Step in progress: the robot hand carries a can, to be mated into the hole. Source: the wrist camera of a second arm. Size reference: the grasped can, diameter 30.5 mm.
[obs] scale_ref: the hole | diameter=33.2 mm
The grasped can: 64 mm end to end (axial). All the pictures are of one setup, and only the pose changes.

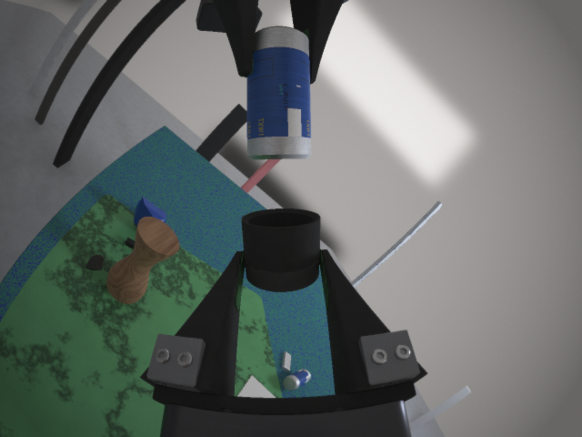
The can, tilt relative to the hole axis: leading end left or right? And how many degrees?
0°

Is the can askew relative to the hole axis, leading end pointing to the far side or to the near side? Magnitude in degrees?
0°

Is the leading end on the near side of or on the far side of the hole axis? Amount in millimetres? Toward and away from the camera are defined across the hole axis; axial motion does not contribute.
0.0 mm

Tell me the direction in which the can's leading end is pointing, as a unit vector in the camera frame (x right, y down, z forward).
[0.02, 0.97, 0.25]

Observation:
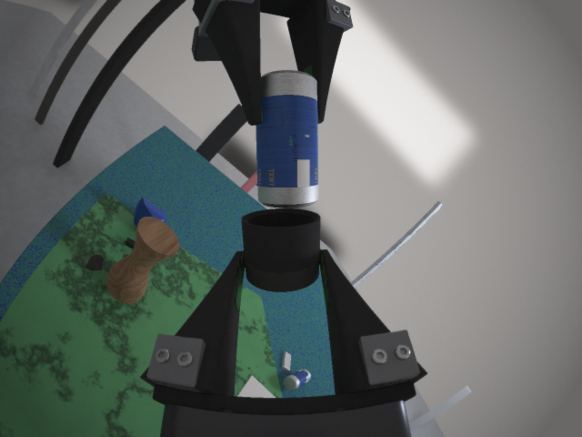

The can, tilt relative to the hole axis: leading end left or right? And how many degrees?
0°

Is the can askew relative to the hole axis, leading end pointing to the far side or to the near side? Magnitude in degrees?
0°

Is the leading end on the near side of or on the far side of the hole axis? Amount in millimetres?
4.0 mm to the far side

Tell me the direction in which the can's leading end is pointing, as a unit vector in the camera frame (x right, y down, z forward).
[0.02, 0.97, 0.25]

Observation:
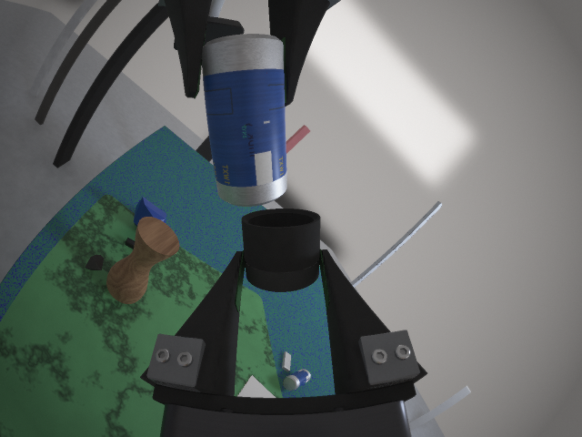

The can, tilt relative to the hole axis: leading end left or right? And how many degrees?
2° right

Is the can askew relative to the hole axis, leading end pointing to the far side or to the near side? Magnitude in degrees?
18° to the far side

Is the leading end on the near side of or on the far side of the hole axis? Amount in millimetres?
10.7 mm to the near side

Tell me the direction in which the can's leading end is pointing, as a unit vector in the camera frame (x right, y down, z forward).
[0.02, 0.84, 0.54]
